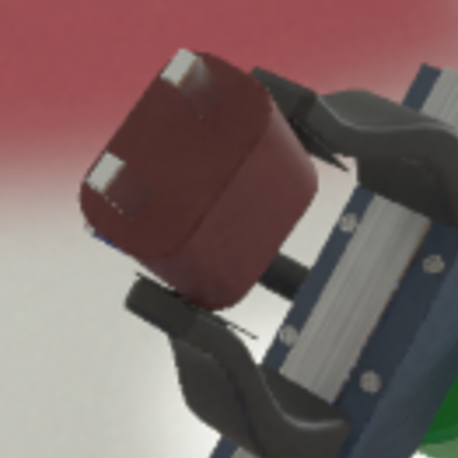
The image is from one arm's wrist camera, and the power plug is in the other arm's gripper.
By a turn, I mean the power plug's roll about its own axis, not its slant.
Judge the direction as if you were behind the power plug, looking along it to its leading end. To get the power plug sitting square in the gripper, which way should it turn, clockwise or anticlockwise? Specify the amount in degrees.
5° clockwise
